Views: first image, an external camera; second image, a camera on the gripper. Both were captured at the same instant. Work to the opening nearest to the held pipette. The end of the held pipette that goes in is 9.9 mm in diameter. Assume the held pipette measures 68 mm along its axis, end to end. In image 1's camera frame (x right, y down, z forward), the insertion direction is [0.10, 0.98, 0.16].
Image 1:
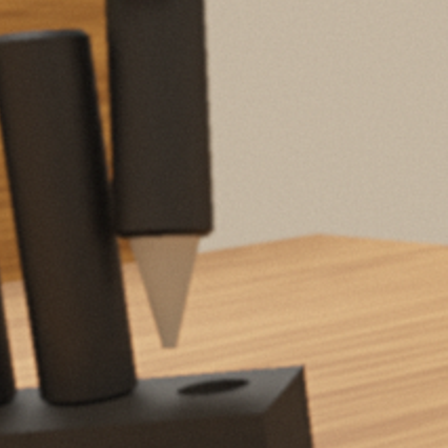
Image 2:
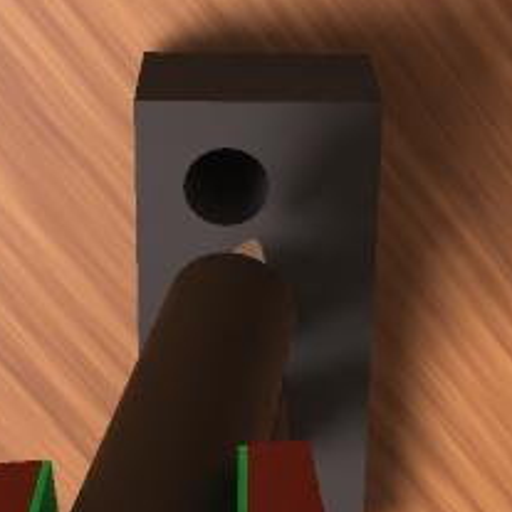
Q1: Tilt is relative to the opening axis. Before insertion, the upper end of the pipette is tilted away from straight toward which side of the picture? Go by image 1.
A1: Right

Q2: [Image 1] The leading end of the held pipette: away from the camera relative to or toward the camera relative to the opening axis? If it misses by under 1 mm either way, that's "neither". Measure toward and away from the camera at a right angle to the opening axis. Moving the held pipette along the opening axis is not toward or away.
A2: Toward

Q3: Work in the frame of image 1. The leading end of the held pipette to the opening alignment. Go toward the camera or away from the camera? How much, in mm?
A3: 1.7 mm away

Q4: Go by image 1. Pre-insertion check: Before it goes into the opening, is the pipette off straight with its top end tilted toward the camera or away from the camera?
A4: Its top end is tilted 7.7° away from the camera.

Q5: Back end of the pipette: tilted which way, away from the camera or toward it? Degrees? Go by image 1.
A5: Away from the camera, 7.7°

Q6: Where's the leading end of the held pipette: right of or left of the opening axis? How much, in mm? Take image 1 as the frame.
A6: 5.3 mm left

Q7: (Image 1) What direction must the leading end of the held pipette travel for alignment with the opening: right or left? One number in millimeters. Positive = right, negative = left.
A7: +5.3
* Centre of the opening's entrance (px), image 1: (213, 386)
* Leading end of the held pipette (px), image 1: (169, 348)
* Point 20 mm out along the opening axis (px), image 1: (195, 249)
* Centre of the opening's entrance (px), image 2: (226, 187)
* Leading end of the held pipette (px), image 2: (252, 246)
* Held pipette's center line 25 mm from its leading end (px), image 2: (217, 351)
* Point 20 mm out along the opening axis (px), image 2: (225, 266)
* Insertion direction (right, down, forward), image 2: [-0.01, -0.32, 0.95]
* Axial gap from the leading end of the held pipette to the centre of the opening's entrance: 6.6 mm
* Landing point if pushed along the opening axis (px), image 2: (251, 221)
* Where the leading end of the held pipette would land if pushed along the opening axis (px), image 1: (175, 394)

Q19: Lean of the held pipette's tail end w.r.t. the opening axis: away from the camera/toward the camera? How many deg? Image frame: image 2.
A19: 2.8° toward

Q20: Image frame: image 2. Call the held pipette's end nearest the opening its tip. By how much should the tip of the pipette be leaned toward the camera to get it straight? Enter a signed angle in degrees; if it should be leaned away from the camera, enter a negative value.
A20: 2.8°
